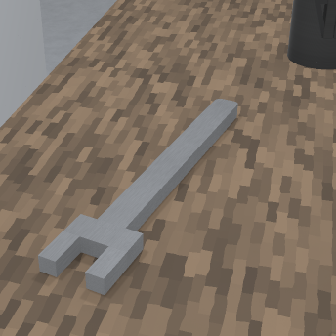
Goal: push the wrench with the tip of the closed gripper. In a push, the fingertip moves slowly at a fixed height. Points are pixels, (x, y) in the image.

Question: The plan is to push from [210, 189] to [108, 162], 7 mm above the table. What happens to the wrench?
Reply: It slides, and turns counterclockwise by about 25° (seen from above).
